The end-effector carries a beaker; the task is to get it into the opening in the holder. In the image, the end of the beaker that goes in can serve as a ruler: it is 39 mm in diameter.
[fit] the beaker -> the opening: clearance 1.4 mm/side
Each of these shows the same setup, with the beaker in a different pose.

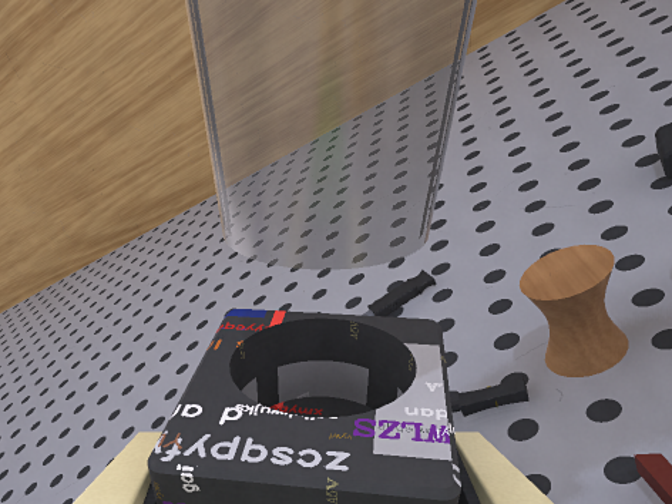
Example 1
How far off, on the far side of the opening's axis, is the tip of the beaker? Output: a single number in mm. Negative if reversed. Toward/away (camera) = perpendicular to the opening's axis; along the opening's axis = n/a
0.0
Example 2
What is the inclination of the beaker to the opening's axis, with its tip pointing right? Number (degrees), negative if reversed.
0
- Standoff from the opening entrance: 29.4 mm

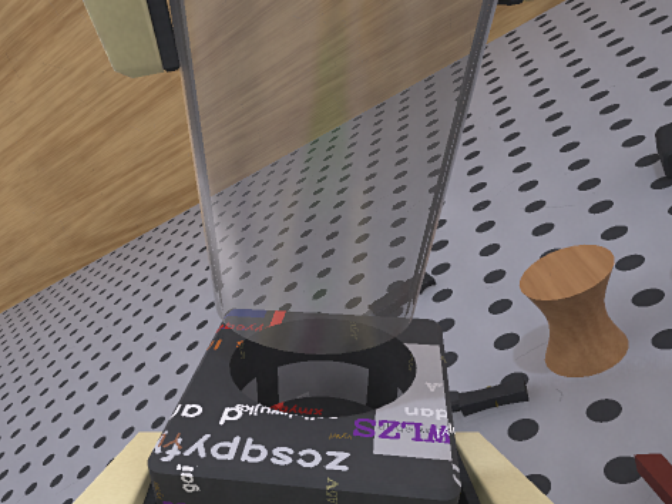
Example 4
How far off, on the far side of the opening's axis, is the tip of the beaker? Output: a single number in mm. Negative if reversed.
-5.6
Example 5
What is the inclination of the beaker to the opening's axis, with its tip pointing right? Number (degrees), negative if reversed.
-2
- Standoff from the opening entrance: 17.6 mm

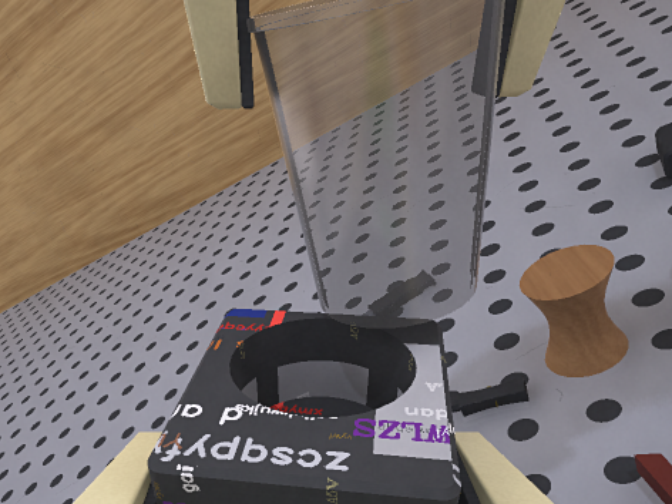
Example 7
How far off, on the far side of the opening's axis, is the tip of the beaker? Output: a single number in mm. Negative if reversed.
27.1
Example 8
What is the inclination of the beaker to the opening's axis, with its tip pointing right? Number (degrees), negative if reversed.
10
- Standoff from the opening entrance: 5.8 mm

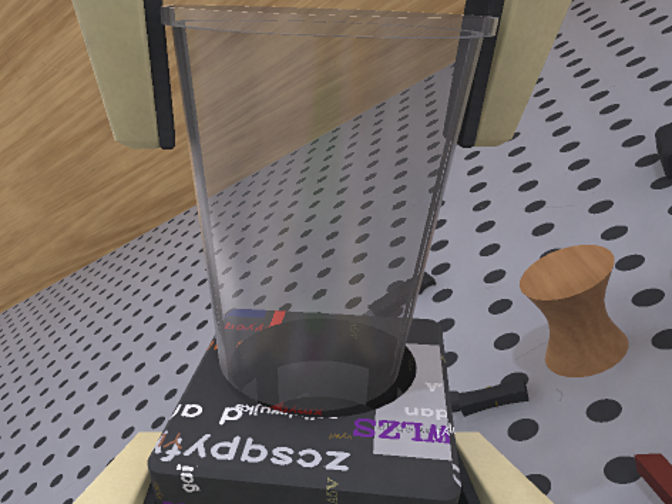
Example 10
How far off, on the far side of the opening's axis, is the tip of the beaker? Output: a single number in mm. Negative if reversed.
-2.6
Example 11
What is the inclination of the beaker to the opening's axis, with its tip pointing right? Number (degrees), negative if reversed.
-2
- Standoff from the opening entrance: 2.4 mm
